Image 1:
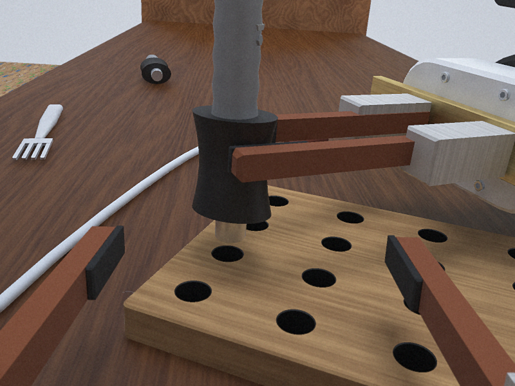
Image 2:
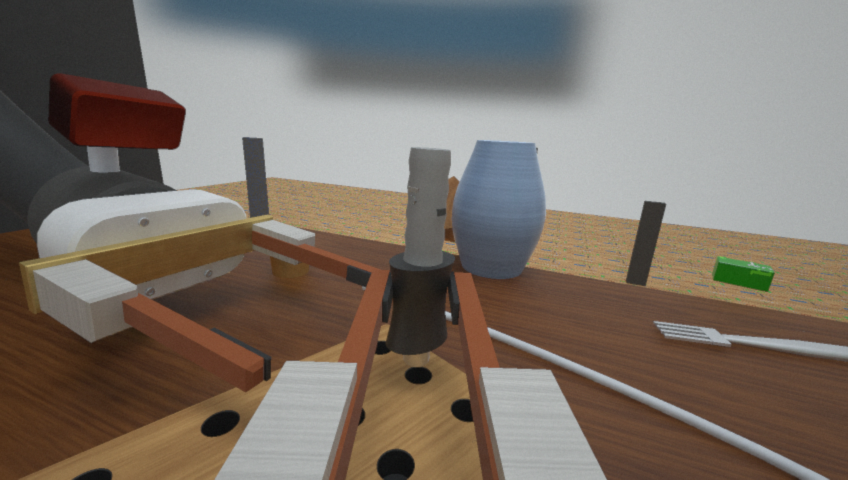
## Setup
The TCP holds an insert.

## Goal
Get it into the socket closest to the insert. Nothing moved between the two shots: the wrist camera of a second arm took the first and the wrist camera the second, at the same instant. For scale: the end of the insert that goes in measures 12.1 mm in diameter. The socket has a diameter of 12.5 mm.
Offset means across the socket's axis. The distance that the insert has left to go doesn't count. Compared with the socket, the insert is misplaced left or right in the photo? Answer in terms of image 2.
Left

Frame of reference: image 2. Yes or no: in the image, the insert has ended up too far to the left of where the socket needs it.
Yes
